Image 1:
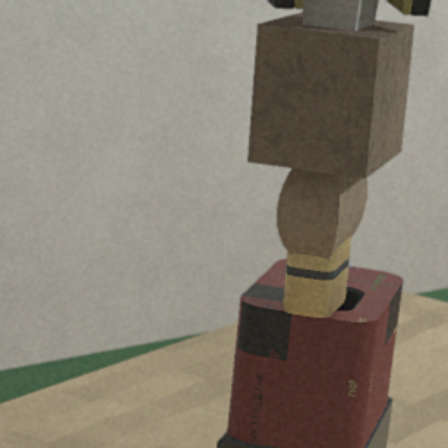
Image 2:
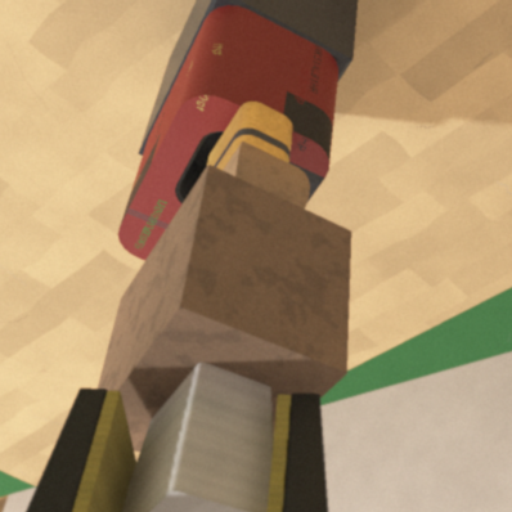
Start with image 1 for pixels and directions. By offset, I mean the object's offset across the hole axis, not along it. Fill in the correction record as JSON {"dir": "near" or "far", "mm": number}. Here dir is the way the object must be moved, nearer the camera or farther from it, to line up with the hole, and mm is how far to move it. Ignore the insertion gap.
{"dir": "far", "mm": 12}

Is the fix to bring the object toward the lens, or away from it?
Away from the lens, 12 mm.

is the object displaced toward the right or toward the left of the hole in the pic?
toward the left

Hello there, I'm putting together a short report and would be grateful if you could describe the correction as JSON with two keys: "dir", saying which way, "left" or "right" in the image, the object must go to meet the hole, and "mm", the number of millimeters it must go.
{"dir": "right", "mm": 3}

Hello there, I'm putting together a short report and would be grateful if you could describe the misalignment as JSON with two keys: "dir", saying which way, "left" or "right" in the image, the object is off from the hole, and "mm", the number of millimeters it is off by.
{"dir": "left", "mm": 3}
